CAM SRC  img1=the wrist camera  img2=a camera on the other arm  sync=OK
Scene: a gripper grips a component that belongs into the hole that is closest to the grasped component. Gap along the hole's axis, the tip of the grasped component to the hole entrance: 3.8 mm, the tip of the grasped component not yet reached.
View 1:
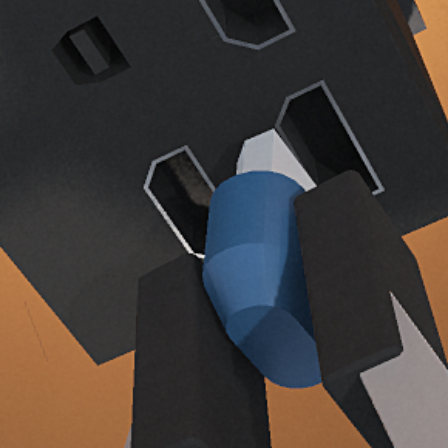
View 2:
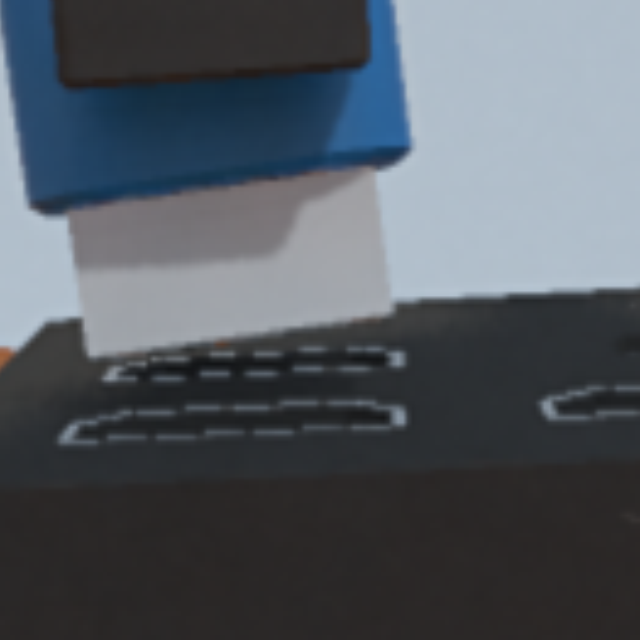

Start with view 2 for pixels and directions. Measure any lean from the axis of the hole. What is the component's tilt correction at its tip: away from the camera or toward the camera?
The tip needs 10° away from the camera.

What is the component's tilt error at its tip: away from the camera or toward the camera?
The tip is off by 10° toward the camera.

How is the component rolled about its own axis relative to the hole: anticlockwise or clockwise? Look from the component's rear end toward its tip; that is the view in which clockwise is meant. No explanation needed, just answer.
Anticlockwise

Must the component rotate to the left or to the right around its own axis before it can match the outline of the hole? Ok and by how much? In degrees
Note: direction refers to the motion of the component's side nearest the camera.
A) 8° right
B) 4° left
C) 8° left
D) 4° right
B

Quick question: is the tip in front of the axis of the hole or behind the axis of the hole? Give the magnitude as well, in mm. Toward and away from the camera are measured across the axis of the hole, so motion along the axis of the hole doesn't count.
Behind, 6.4 mm

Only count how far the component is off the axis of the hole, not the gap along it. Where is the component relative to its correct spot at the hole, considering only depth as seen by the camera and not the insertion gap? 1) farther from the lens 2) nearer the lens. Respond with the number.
1

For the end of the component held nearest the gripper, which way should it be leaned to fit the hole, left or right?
right

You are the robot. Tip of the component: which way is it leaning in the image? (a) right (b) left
a
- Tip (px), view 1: [285, 183]
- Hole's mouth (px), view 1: [325, 150]
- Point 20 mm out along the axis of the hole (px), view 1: [344, 237]
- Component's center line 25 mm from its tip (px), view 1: [280, 326]
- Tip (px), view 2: [241, 340]
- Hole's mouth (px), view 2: [234, 420]
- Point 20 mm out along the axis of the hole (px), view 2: [212, 76]
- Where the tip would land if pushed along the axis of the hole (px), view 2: [245, 400]
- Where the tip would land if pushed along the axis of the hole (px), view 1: [282, 168]
